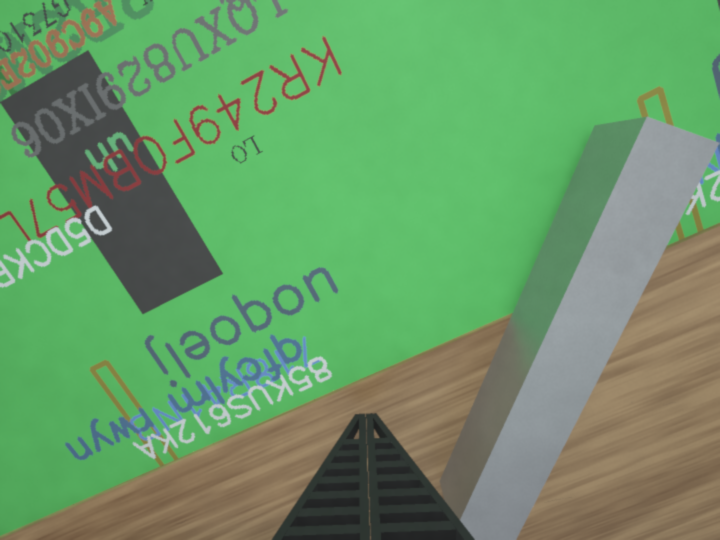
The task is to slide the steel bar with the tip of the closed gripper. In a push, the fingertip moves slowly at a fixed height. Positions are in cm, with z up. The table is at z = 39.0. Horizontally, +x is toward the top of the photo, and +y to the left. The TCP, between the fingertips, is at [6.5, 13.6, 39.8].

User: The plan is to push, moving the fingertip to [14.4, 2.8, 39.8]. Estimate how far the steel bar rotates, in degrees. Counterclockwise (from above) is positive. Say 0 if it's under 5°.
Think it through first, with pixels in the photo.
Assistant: The push goes from [366, 417] to [635, 244].
In the photo, it goes mostly right.
The center of mass is at [551, 346]. Projected to the push's height, it's at [543, 339].
The push's line passes above the center of mass.
Pushing right, above the center of mass, turns it clockwise.
Answer: -16
